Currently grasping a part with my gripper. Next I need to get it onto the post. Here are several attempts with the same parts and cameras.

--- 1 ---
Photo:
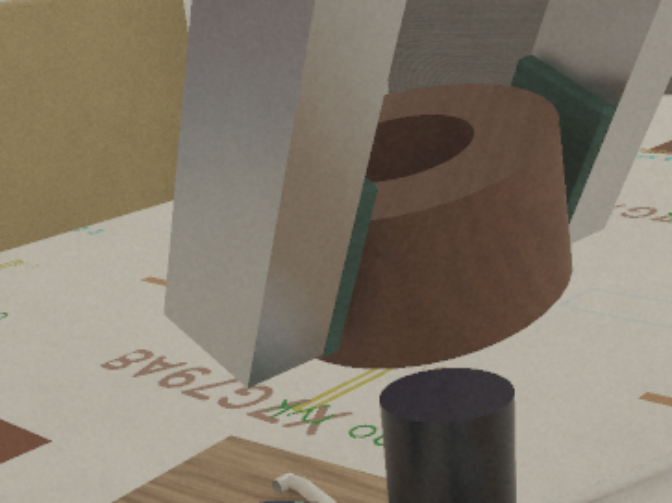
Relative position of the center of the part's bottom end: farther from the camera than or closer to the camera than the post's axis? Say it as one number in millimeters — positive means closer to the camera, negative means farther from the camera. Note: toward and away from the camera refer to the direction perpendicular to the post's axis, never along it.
-2
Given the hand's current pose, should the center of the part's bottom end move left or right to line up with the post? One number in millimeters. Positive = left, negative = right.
-2
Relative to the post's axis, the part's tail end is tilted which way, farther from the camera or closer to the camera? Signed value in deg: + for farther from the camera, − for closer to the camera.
-10

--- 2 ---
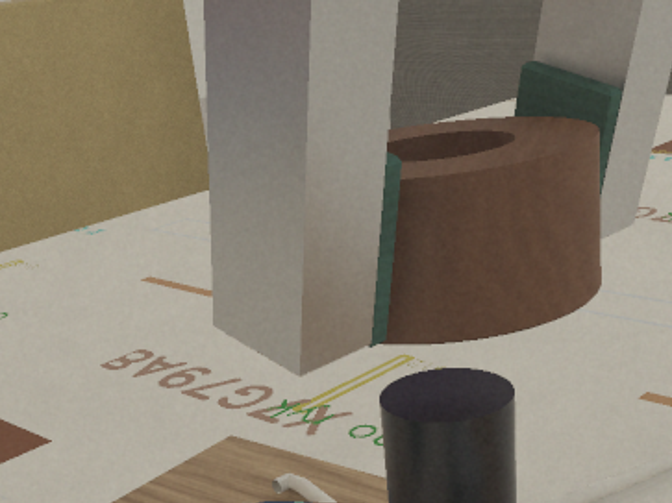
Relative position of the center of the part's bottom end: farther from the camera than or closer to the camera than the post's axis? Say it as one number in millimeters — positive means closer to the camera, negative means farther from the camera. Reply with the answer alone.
-2
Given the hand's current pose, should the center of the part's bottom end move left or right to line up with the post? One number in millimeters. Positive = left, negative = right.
1
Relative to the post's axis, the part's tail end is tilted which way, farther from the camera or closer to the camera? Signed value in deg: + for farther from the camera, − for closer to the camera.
2

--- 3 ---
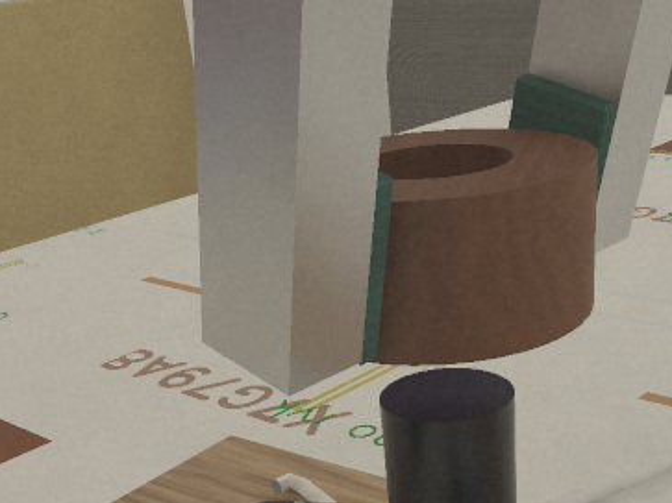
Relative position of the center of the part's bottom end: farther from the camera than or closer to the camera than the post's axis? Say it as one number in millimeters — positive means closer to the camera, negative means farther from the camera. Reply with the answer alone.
0
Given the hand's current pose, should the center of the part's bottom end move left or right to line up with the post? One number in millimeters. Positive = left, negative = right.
0
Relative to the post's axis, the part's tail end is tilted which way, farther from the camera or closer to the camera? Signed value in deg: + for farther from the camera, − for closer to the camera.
0

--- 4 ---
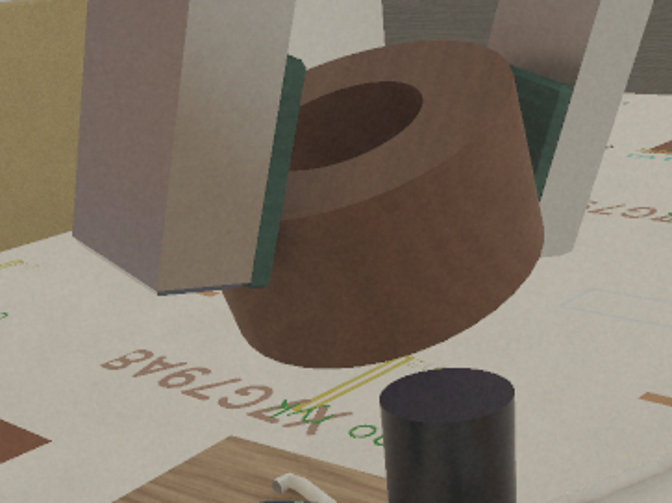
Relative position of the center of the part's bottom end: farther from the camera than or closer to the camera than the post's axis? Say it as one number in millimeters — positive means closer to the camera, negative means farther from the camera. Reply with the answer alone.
5
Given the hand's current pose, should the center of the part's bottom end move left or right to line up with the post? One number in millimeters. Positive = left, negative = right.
-6
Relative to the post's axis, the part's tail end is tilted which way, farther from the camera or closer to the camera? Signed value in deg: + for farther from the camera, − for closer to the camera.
-14

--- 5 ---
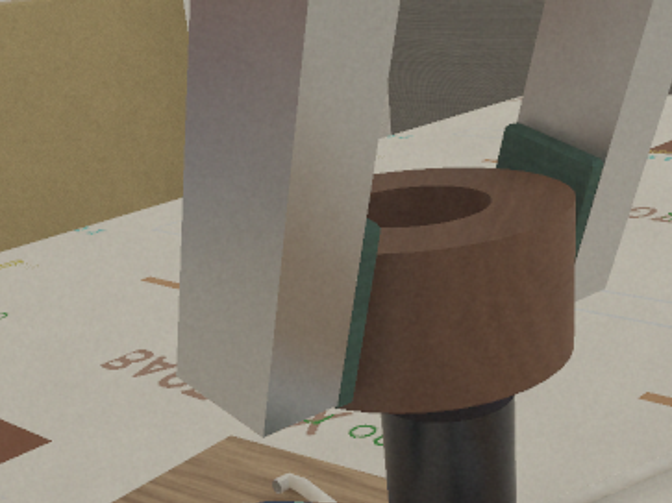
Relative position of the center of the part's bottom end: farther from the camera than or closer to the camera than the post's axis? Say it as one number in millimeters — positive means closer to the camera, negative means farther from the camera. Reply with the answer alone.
3
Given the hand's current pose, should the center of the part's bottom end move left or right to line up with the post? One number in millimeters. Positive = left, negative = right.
-2
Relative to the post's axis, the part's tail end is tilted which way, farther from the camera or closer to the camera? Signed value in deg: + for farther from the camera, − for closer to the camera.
0

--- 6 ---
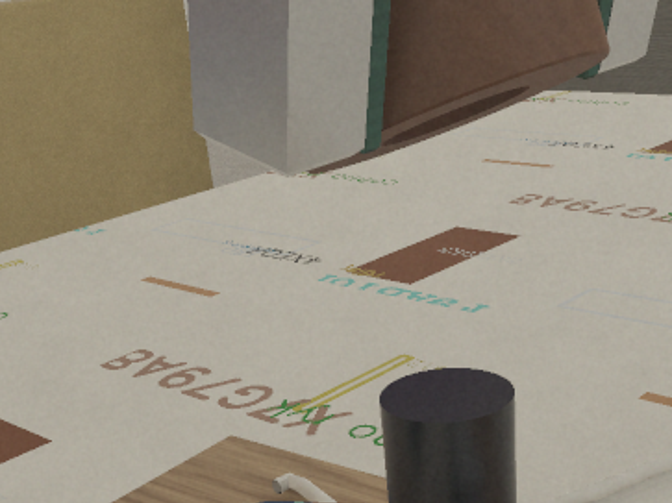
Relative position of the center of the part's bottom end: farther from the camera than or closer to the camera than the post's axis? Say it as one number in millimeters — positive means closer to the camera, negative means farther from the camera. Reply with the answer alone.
-3
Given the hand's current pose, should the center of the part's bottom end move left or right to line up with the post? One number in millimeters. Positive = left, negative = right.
2
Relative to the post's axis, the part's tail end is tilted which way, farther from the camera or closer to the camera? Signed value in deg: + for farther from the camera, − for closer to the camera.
14

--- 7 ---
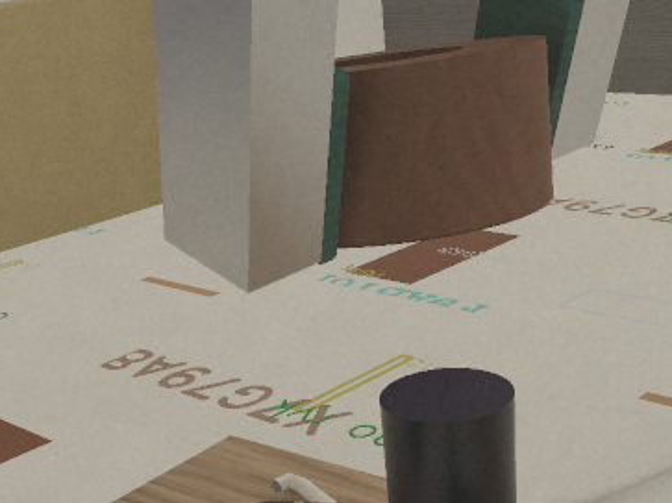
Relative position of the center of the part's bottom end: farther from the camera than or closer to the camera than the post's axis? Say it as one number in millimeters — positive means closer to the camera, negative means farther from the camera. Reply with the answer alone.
-7
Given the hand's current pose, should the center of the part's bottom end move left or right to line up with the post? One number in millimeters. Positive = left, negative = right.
-4
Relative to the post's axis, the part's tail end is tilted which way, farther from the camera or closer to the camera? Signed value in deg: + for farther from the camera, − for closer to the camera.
4

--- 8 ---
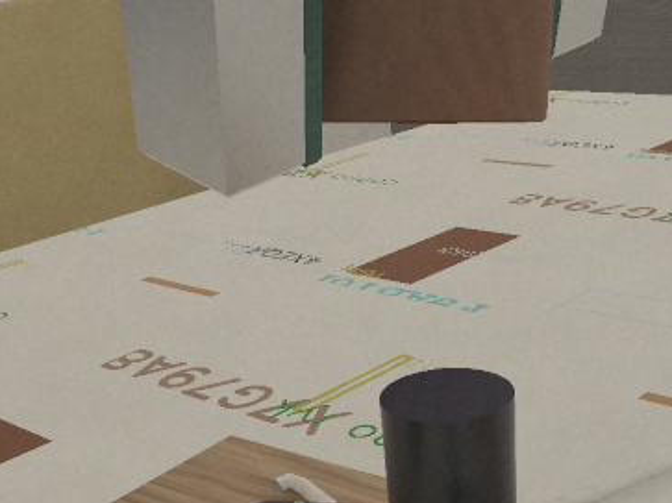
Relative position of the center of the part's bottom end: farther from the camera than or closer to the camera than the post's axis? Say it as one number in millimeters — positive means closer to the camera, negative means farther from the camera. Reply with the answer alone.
-5
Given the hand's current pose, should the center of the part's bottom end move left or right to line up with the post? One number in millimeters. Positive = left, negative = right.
-5
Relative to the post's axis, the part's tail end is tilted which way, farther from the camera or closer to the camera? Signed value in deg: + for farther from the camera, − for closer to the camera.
8
